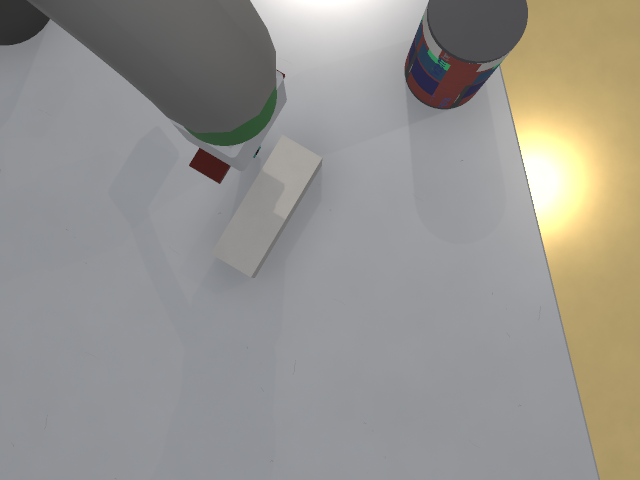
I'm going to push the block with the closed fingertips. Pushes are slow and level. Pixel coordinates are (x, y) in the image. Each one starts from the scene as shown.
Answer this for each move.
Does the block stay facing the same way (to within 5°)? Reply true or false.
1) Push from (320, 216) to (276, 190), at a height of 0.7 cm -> false
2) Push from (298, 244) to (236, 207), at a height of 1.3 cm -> false
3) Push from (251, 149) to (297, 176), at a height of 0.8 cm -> false
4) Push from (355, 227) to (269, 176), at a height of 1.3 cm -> false
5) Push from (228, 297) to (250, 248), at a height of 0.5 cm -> true
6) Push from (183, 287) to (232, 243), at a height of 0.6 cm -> true
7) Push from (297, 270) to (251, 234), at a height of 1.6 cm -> false
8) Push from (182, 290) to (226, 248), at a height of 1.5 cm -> true
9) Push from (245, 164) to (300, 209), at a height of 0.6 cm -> false
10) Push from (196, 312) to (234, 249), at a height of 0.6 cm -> true
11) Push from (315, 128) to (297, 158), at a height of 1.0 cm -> true
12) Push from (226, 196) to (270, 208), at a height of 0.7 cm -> true
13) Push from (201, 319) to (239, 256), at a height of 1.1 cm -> true
